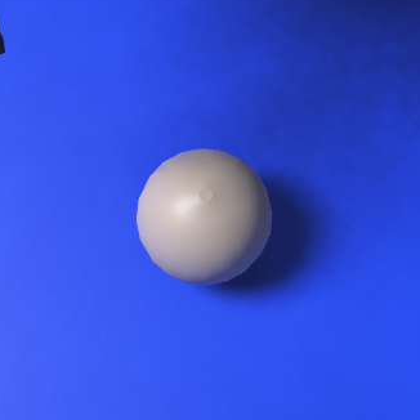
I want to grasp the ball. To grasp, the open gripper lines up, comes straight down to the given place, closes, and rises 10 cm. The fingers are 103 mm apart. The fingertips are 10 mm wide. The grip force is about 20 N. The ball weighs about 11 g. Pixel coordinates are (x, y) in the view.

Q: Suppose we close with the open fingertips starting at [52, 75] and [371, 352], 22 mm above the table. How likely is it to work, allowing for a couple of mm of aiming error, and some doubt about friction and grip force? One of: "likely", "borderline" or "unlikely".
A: borderline
